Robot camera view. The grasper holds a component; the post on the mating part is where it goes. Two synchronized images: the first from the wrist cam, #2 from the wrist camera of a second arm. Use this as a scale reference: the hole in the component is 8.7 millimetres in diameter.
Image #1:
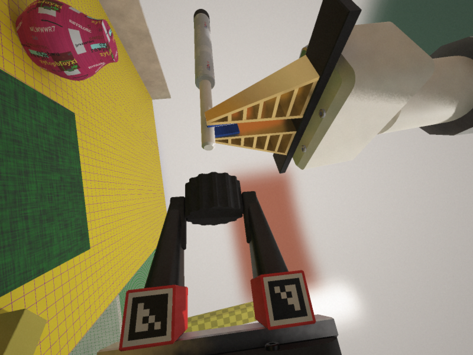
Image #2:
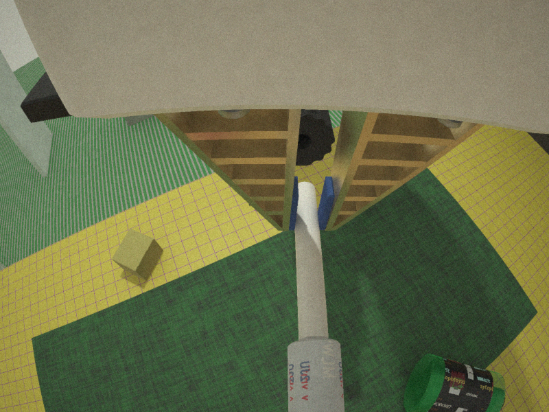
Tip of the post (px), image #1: (208, 147)
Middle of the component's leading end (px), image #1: (212, 185)
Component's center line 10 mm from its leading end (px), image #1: (214, 202)
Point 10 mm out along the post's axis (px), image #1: (209, 161)
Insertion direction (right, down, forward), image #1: [-0.11, -0.87, 0.48]
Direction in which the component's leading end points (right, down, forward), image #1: [-0.11, -0.87, 0.48]
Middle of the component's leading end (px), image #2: (301, 141)
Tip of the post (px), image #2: (303, 186)
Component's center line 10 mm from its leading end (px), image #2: (300, 128)
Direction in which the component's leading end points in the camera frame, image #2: [0.00, 0.78, -0.63]
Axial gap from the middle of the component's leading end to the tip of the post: 25.9 mm
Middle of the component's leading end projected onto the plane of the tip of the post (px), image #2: (305, 184)
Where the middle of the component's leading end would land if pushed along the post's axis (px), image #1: (210, 147)
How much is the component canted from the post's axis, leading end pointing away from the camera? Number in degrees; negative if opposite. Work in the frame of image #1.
0
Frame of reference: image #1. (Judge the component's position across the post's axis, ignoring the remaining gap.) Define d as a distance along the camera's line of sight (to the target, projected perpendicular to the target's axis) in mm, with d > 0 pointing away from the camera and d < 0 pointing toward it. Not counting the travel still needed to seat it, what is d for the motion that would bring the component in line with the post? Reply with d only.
0.7
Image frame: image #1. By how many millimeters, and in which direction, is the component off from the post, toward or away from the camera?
0.7 mm toward the camera
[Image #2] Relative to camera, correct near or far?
Far
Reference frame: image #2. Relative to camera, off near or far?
Near
